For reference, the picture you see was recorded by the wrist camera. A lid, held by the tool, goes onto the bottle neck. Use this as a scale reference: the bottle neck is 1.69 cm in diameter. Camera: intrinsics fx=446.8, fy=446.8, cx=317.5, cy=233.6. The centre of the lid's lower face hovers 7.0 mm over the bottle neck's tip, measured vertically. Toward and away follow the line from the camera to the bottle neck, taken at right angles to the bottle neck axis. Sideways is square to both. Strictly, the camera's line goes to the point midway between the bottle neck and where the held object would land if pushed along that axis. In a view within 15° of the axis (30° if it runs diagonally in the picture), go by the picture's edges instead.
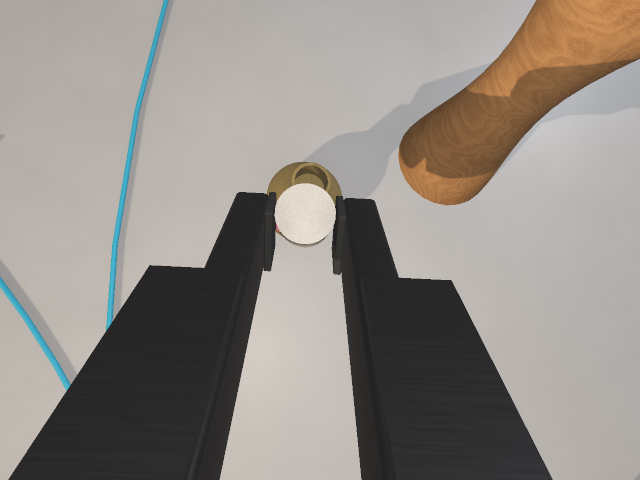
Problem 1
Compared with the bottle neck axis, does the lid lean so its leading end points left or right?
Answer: right
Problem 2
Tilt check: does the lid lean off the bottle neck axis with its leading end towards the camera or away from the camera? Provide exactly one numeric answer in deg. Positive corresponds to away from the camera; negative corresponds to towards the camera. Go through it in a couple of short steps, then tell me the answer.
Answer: If it were straight, the lid would be seen about 17° from end-on
It's seen about 6° from end-on
Its back end leans 17 - 6 = 11° towards the camera, so its leading end points away from the camera
So: 11
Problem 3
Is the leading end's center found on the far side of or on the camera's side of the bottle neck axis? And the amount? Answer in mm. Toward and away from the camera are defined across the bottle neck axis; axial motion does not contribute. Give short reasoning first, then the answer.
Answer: Leading end at [304, 220], bottle neck at [311, 180]
Gap along the axis ≈ 7.0 mm
Pushed straight on, it lands at [302, 225]
Its miss has a component of 44.2 px towards the camera
Scale that way ≈ 2.31 px/mm
Offset = 44.2 / 2.31 = 19.1 mm
So: camera's side, 19.1 mm
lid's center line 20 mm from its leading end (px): [305, 213]
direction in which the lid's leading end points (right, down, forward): [-0.03, 0.08, 1.00]
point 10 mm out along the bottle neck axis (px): [315, 171]
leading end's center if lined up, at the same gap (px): [313, 174]
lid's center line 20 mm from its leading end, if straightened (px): [312, 204]
